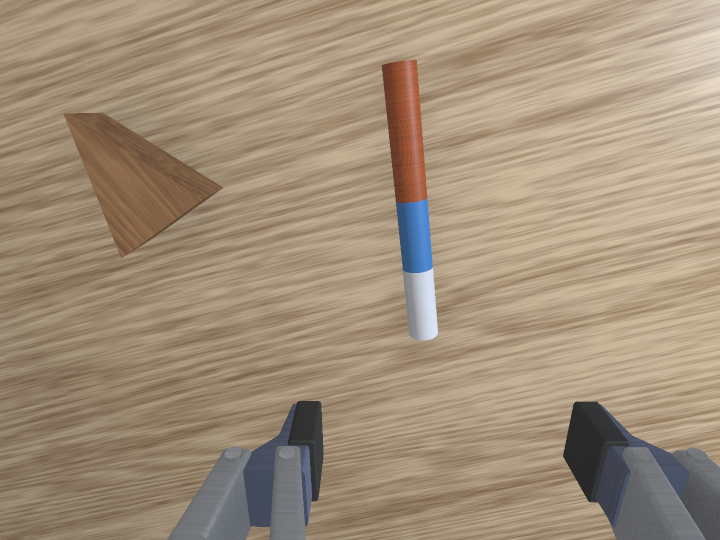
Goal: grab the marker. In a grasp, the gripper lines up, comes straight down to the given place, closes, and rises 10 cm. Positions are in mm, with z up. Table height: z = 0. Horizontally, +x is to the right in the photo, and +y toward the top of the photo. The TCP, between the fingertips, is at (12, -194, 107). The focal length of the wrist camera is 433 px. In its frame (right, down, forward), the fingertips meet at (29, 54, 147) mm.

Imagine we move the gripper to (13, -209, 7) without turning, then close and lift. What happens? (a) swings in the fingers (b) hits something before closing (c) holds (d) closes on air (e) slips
c

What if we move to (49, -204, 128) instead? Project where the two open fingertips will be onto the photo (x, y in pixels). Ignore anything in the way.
(439, 505) and (715, 506)

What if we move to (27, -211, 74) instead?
(365, 407) and (561, 408)

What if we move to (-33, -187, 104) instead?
(190, 407) and (433, 407)

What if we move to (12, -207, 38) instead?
(335, 354) and (502, 354)

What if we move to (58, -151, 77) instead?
(449, 280) and (676, 280)

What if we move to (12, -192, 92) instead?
(326, 397) and (551, 397)

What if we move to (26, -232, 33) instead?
(364, 390) and (521, 390)

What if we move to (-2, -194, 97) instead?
(287, 410) and (517, 410)
